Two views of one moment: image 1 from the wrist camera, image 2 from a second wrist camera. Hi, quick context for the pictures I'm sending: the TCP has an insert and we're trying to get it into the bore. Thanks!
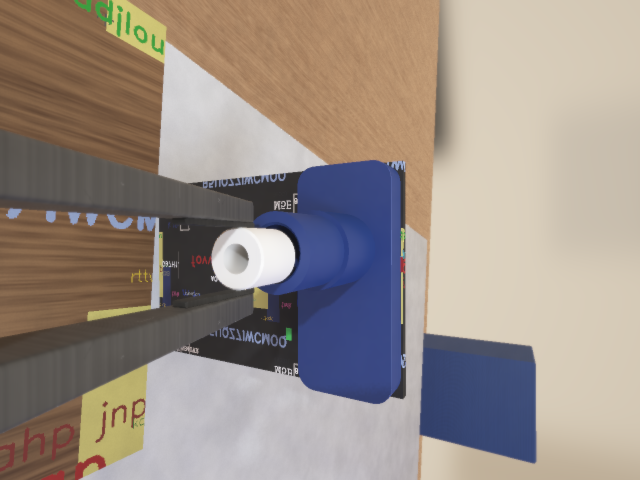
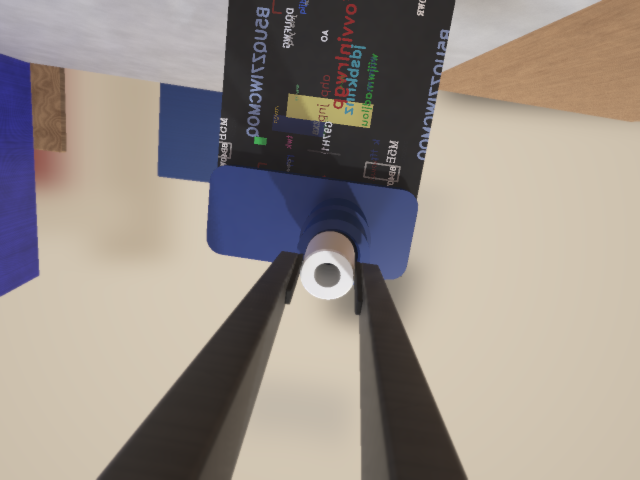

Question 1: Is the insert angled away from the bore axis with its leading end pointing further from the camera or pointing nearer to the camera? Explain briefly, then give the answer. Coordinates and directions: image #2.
Leading end at [330, 254]
20 mm back along its center line: [327, 274]
If it were straight, that would be at [327, 269]
The difference has a component of 5.5 px further from the camera
At about 2.78 px/mm, that's 5.5 / 2.78 = 2.0 mm
Its tail end leans asin(2.0 / 20) = 6° that way, so its leading end points nearer to the camera
=> Nearer
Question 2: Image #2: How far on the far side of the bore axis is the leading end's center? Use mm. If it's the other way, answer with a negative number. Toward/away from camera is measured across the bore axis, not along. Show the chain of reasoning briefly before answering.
Image #2: leading end at [330, 254], bore at [332, 255]
Image #1: leading end at [270, 256], bore at [274, 252]
Let g be the gap along the axis, d the offset away from image #2's camera, and s the offset to the right in image #2
s ≈ -1.1 mm
In image #2 it looks -0.4 mm out along the axis: 0.27 g + 0.96 d + 0.01 s = -0.4
In image #1 it looks 1.3 mm out along the axis: 0.59 g - 0.81 d - 0.07 s = 1.3
Solving: g = 1.1 mm, d = -0.7 mm
=> -0.7
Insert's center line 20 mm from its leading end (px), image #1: [236, 258]
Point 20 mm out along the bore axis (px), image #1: [235, 255]
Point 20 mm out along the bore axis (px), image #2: [330, 270]
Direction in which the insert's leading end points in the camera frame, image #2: [0.08, -0.32, 0.94]
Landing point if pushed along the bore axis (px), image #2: [330, 253]
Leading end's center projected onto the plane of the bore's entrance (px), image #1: [272, 256]
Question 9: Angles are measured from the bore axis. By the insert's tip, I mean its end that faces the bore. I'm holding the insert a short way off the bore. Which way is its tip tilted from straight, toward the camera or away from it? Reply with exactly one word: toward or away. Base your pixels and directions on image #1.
away
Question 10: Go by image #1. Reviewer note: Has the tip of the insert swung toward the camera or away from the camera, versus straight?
The tip has swung 6° away from the camera.
